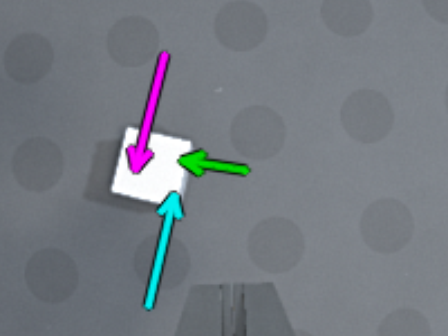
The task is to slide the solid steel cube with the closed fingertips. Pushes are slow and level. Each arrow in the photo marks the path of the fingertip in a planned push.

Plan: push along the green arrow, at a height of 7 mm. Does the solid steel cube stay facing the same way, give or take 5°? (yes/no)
no
